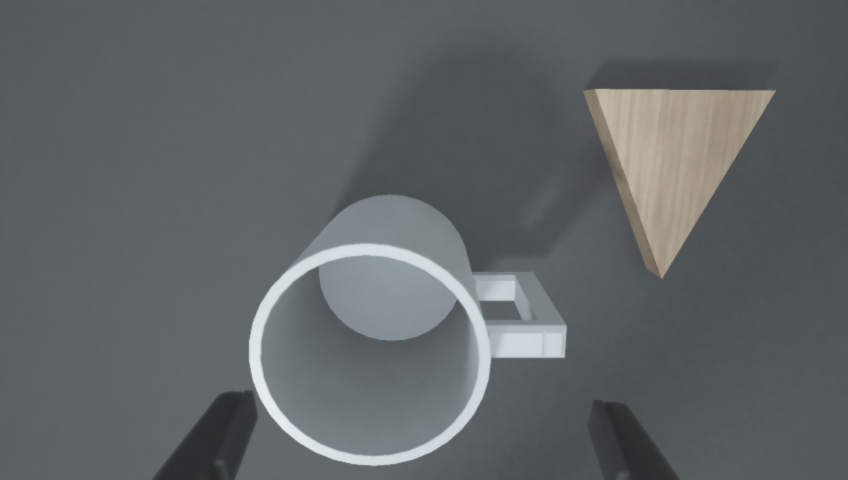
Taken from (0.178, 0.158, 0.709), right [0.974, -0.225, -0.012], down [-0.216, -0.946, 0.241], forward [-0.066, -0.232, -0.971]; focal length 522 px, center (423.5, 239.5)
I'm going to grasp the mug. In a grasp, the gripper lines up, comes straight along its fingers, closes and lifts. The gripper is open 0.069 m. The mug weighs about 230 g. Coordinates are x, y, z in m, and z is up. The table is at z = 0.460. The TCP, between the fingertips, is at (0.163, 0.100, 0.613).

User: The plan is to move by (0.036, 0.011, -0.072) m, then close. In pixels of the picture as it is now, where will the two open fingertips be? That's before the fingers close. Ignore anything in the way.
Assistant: (419, 236) and (627, 242)

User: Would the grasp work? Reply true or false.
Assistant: false
